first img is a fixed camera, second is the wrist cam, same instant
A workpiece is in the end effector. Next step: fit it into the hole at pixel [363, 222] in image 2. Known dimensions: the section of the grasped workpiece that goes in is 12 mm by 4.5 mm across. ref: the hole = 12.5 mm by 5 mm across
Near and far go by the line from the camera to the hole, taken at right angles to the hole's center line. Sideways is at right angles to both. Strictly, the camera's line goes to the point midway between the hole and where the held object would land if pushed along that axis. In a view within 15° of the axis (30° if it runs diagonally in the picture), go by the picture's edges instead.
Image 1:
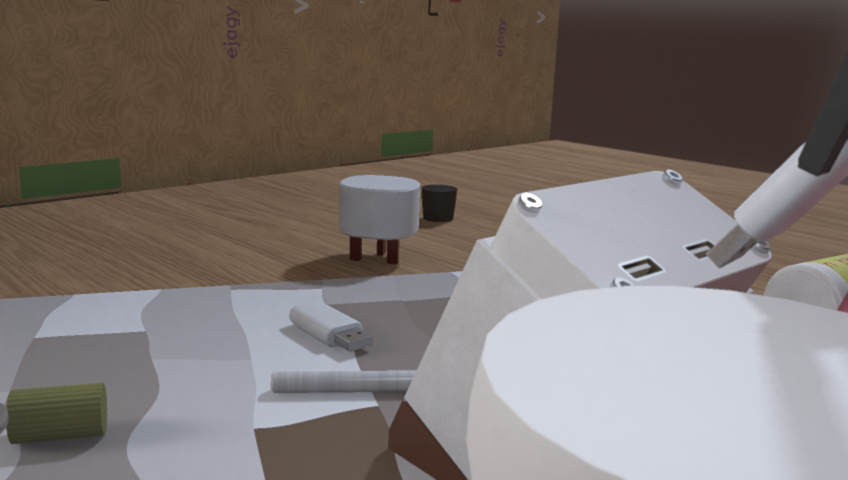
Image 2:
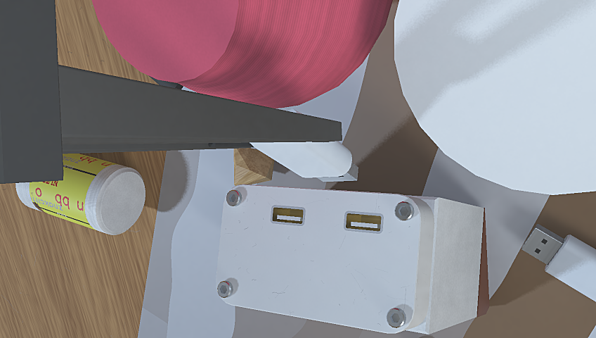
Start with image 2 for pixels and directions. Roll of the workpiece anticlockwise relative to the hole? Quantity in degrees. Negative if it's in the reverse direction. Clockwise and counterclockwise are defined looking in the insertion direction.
5

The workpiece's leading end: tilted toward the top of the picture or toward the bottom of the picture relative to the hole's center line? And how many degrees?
down, 11°

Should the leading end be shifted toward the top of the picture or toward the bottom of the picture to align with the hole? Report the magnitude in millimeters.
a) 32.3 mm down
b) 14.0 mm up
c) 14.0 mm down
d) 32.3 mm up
c

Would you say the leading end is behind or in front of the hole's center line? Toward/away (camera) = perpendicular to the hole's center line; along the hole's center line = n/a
behind

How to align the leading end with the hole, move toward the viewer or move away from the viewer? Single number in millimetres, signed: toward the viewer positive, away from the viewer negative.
3.5
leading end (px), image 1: (723, 255)
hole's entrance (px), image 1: (642, 268)
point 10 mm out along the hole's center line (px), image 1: (661, 237)
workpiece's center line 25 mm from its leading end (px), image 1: (802, 181)
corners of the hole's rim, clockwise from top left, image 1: (620, 266), (649, 257), (663, 270), (635, 279)
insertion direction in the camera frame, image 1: [-0.32, 0.77, 0.55]
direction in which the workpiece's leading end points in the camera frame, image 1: [-0.42, 0.64, 0.64]
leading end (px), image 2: (340, 174)
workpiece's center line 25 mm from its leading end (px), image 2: (304, 148)
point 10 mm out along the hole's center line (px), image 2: (350, 221)
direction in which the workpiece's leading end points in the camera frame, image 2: [0.47, 0.30, 0.83]
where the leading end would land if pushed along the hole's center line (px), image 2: (360, 179)
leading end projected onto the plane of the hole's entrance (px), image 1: (690, 304)

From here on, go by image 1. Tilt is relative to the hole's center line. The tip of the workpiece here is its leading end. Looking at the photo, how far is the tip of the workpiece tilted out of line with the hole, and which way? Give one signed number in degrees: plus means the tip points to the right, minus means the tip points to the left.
-10°

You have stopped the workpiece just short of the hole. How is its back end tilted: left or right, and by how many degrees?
Right, 10°
